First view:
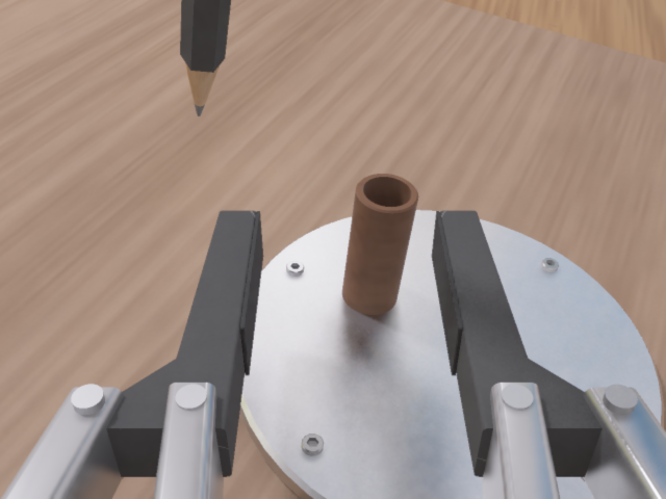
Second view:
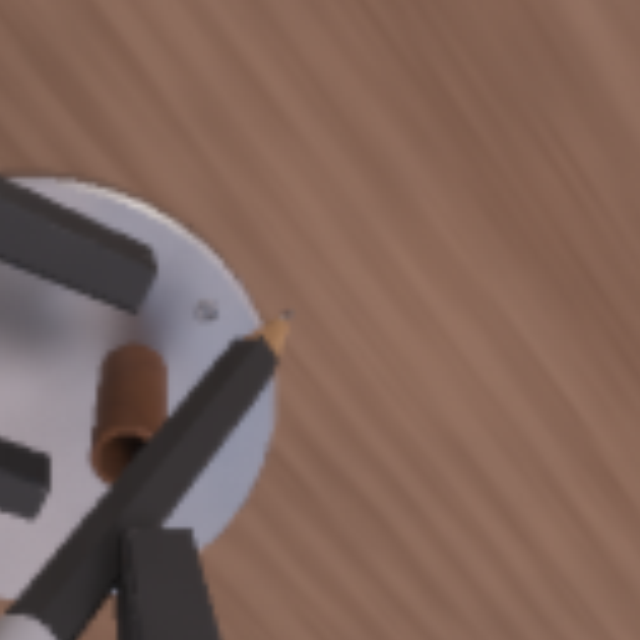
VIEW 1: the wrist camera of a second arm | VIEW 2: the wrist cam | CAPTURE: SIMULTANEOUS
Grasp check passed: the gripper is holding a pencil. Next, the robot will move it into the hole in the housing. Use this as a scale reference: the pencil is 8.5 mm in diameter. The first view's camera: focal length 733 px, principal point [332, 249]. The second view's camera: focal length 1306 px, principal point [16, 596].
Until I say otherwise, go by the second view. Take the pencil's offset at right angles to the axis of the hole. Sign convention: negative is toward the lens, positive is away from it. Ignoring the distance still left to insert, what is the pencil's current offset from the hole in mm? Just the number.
-32.3

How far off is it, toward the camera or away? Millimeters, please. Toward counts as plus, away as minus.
+32.3 mm

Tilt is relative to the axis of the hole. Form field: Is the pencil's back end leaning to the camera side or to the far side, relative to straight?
The back end leans 3.0° to the camera side.

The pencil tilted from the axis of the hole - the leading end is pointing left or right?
right

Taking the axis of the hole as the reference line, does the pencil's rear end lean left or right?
left
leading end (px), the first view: [198, 114]
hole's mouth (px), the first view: [387, 191]
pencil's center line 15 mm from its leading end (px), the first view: [201, 67]
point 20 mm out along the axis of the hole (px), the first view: [401, 112]
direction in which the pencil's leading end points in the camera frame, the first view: [-0.20, 0.45, 0.87]
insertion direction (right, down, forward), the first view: [-0.09, 0.73, 0.68]
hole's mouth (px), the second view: [126, 459]
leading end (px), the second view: [289, 313]
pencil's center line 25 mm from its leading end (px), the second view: [237, 379]
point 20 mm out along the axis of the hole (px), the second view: [122, 521]
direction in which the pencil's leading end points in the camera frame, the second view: [0.45, -0.54, 0.71]
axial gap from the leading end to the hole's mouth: 10.0 mm
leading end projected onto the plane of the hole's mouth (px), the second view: [285, 286]
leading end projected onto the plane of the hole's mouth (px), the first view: [200, 153]
